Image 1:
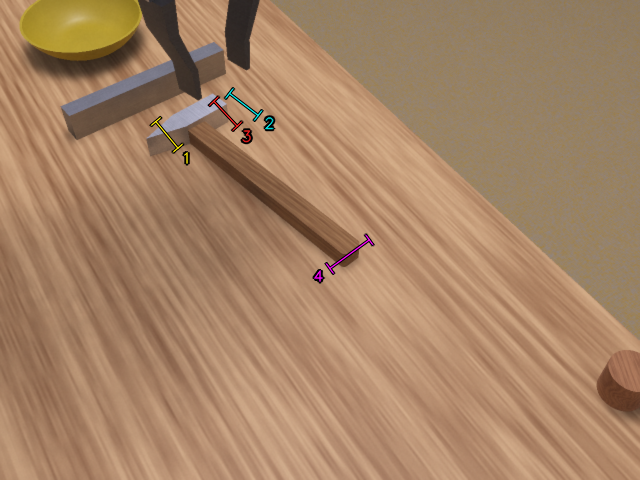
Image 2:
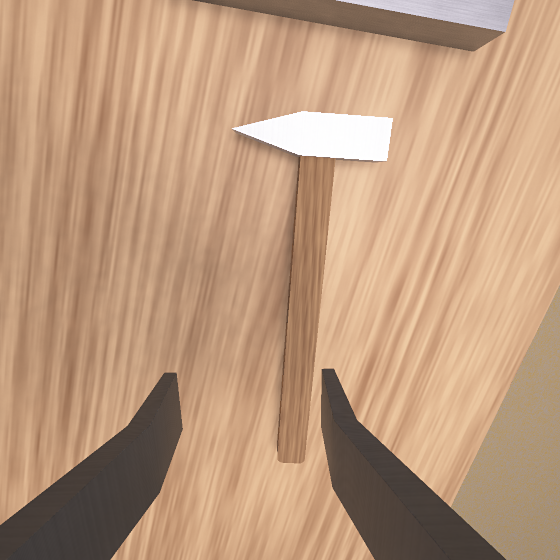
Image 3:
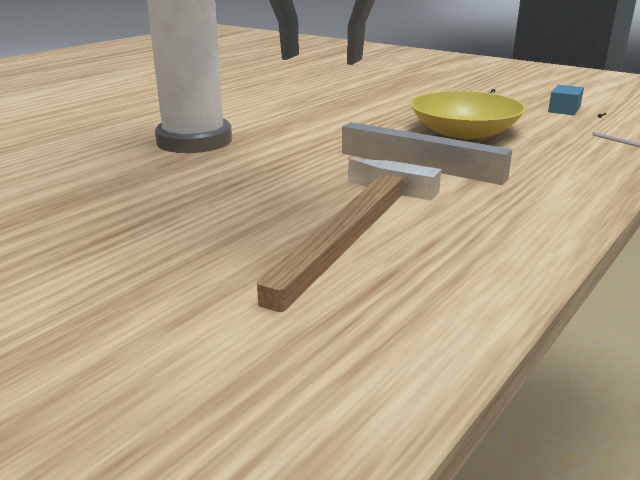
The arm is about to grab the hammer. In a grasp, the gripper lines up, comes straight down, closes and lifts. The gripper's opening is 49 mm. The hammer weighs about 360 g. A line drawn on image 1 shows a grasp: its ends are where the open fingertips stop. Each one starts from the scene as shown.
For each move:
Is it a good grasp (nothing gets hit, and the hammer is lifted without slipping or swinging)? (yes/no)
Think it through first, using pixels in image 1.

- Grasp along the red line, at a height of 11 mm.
Open fingertips: (213, 101) and (237, 126)
Way in: clear.
The fingers overlap it by 13 mm from their tips.
Width at the pads: 23 mm
Once gripped, the pads press on it head-on.
Weight: about 360 g
Center of mass: (202, 131), 38 mm horizontally from the middle of where it's gripped
The pads can hold that.
Answer: yes

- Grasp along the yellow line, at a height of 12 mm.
Open fingertips: (155, 121) and (177, 148)
Way in: clear.
The fingers overlap it by 11 mm from their tips.
Width at the pads: 20 mm
Once gripped, the pads press on it about 15° from head-on.
Weight: about 360 g
Center of mass: (202, 131), 35 mm horizontally from the middle of where it's gripped
The pads can hold that.
Answer: yes
